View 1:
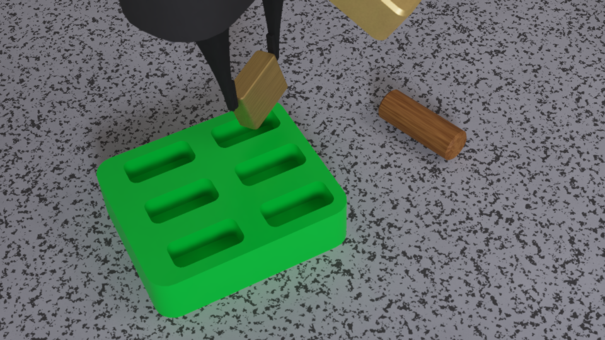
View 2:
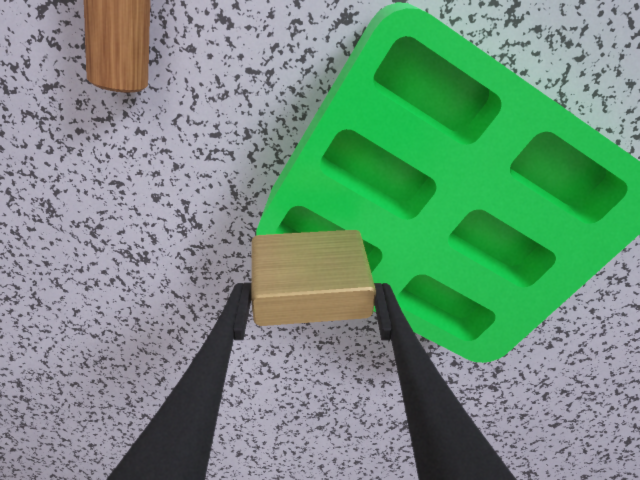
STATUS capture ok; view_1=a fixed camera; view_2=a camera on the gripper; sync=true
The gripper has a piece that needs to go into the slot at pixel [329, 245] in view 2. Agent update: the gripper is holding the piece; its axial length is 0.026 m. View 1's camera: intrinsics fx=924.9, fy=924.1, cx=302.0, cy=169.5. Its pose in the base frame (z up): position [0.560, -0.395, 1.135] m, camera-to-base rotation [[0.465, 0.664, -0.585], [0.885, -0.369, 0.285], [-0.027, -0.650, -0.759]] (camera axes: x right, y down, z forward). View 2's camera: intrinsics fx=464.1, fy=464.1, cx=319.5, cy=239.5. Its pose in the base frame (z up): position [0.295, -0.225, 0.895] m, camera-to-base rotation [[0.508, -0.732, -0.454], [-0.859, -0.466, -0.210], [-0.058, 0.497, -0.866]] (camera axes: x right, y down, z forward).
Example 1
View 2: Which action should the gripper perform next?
Swing the piece's tail end 10° left and 10° towards the camera, pivoting on its leading end. Roll it 30° clockwise, as seen from its tail end. Shift the piece 8 mm right and 9 mm away from the camera. Then guide it straight in.
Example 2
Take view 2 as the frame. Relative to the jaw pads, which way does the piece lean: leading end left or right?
left
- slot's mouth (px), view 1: (245, 127)
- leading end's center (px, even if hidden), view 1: (264, 105)
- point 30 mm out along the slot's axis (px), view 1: (241, 90)
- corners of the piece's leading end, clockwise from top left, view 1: (271, 81), (288, 86), (256, 130), (239, 124)
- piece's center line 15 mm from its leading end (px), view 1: (255, 87)
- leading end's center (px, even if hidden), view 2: (306, 246)
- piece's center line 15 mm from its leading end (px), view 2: (310, 280)
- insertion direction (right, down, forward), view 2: [0.06, -0.50, 0.87]
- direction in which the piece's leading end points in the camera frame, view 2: [-0.11, -0.65, 0.75]
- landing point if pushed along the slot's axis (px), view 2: (310, 222)
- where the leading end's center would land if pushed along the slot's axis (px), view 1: (265, 126)
